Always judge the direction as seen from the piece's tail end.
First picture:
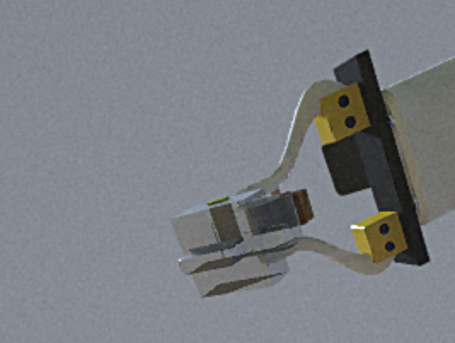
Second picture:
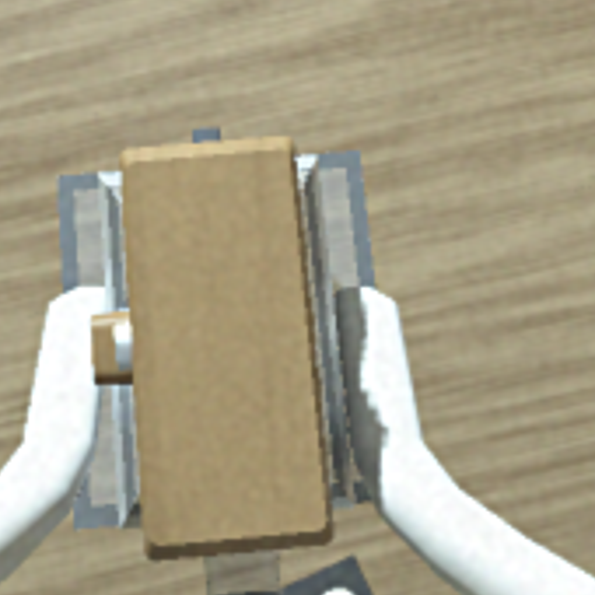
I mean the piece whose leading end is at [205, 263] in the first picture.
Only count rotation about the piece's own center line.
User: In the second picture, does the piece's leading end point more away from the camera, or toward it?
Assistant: Away

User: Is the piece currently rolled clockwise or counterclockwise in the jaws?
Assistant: Counterclockwise

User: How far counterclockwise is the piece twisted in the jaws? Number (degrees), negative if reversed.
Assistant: 5
